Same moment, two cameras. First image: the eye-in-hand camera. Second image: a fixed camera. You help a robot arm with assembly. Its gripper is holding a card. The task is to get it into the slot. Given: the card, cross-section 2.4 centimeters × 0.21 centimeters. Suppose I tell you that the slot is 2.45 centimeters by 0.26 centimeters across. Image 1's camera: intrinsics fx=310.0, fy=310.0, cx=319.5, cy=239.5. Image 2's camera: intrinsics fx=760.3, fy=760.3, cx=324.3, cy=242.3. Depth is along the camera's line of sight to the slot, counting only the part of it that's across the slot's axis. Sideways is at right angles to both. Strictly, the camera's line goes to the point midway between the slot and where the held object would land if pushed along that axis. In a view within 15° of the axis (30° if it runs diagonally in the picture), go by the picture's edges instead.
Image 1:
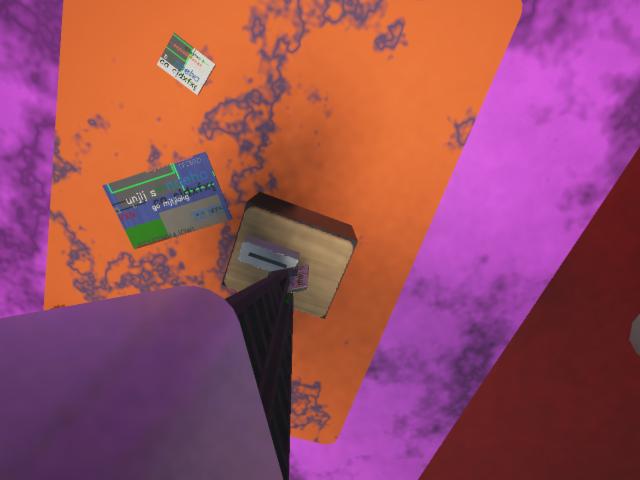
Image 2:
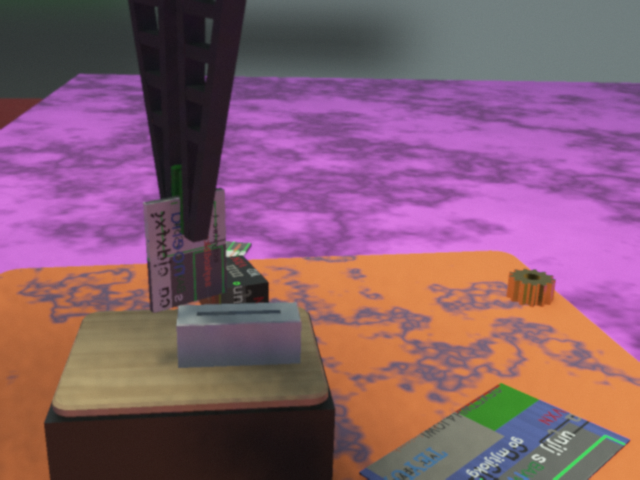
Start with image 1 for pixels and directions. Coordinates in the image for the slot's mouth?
[267, 260]
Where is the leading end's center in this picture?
[289, 269]
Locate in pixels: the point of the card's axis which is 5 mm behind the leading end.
[288, 272]
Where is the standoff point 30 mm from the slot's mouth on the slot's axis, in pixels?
[258, 280]
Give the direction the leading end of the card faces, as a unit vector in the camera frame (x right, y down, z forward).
[-0.01, -0.27, 0.96]
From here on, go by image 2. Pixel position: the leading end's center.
[189, 301]
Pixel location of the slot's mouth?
[238, 312]
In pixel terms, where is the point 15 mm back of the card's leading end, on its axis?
[187, 253]
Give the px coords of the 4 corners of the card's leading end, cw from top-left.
[150, 311], [223, 289], [227, 292], [153, 313]
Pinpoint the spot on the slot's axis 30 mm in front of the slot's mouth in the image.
[238, 215]
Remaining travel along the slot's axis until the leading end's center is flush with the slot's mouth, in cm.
0.44 cm
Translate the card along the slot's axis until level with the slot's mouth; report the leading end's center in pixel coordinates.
[190, 315]
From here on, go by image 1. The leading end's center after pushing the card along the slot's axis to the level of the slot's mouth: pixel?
[289, 266]
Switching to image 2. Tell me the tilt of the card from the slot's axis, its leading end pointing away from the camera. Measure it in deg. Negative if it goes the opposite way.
1
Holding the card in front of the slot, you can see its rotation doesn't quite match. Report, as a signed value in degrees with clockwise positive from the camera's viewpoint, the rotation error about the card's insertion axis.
-31 degrees
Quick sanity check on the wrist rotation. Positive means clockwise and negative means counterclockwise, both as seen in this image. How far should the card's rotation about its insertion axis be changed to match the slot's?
31°
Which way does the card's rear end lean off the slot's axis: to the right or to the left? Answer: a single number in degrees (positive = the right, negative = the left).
-1
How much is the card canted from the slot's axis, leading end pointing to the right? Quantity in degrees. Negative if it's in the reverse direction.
1
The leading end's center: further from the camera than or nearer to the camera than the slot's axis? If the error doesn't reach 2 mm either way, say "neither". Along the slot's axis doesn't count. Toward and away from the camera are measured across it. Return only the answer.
neither
